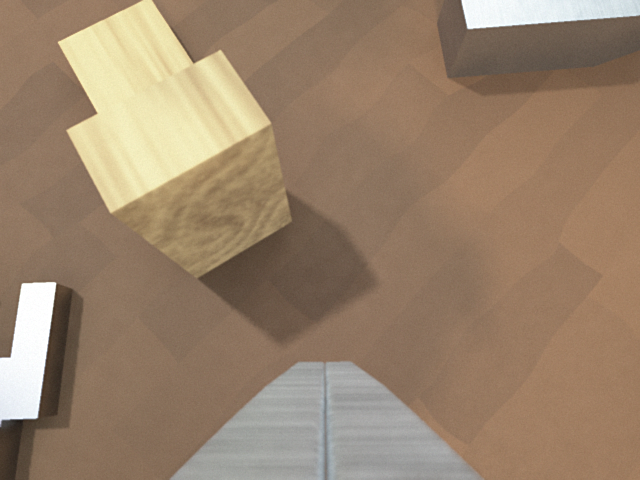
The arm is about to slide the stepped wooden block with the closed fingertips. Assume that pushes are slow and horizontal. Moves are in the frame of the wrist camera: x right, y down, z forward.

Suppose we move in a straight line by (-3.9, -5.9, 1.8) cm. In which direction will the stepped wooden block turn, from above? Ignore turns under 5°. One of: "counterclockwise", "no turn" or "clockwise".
no turn
